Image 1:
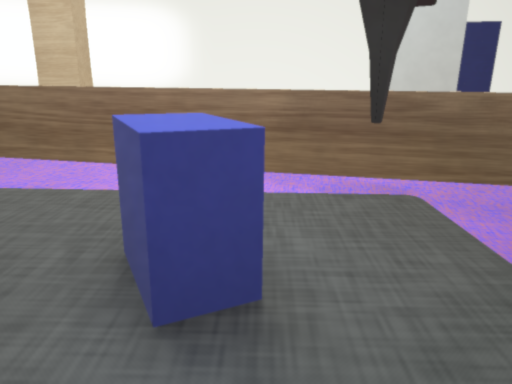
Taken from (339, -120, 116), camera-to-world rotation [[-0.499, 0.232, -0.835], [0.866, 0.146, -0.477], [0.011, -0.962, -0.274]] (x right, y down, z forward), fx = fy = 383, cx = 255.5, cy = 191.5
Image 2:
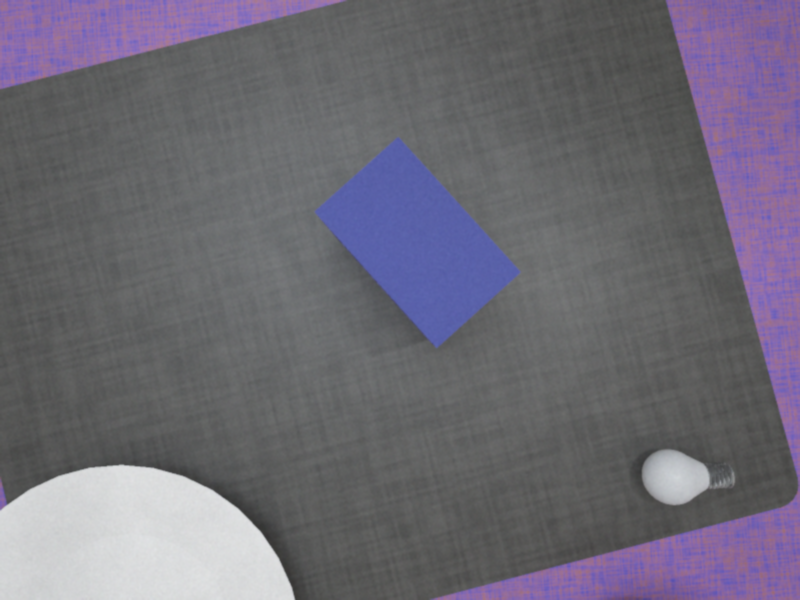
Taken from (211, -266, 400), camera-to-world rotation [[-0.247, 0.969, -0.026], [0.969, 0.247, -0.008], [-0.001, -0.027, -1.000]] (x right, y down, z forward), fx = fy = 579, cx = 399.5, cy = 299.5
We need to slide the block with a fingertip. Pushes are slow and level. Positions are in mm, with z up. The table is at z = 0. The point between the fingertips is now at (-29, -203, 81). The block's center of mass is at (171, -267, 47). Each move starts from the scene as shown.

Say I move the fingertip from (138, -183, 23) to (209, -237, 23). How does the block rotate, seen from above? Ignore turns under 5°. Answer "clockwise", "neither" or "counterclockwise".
clockwise

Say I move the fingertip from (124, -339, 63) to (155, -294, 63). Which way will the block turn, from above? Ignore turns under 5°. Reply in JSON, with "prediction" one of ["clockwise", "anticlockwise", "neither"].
{"prediction": "neither"}

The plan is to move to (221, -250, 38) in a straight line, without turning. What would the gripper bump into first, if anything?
The block

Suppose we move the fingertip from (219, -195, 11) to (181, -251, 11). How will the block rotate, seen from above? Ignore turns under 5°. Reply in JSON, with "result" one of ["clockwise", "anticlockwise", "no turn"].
{"result": "no turn"}

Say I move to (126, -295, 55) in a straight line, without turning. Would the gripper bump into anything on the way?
Yes

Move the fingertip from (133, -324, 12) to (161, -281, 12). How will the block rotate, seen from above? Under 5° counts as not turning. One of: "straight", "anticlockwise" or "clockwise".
straight
